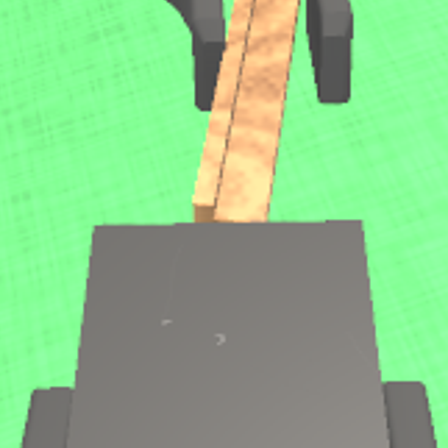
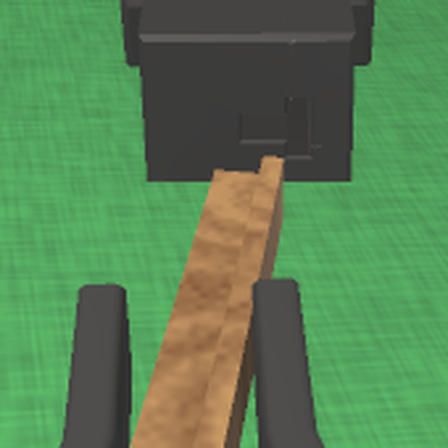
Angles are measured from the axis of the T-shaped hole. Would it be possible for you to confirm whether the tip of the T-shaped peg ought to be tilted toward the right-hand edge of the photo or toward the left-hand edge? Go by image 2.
It ought to be tilted toward the left-hand edge.
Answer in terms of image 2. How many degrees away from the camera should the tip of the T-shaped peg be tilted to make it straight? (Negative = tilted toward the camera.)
-5.4°
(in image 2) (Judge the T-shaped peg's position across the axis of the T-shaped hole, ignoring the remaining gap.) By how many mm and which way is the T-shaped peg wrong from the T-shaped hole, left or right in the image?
3 mm left
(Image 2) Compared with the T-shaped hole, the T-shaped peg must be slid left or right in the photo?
Right
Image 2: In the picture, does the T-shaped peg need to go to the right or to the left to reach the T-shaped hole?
It needs to go to the right.
